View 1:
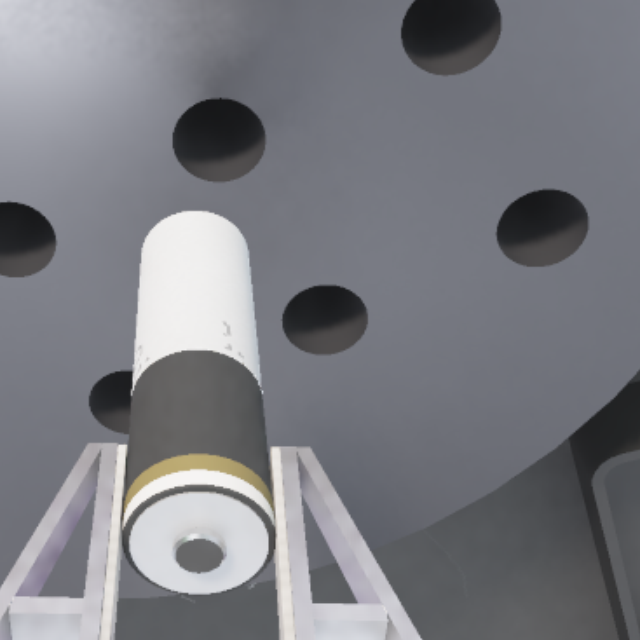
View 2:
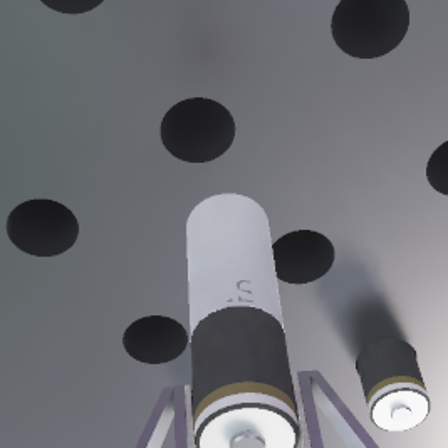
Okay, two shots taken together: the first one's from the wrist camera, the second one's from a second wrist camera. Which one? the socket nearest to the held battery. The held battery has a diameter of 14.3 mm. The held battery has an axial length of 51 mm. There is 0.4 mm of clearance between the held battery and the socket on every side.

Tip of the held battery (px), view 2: [227, 226]
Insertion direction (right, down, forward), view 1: [0.03, -0.47, 0.88]

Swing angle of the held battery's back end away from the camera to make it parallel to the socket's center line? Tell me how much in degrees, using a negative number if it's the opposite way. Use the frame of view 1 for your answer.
0
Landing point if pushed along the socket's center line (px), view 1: [197, 143]
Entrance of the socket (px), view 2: [197, 130]
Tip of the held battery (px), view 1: [194, 255]
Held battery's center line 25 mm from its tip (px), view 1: [196, 373]
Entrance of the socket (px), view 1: [219, 141]
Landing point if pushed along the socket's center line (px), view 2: [215, 127]
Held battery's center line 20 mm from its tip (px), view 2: [234, 299]
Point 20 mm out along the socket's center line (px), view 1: [220, 201]

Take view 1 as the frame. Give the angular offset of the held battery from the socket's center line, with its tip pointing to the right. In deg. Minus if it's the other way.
-1

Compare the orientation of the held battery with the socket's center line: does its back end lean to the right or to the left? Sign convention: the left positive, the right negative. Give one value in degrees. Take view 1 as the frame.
-1
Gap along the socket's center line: 34 mm
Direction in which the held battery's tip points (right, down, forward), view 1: [0.01, -0.47, 0.88]
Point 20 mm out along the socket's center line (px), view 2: [203, 185]
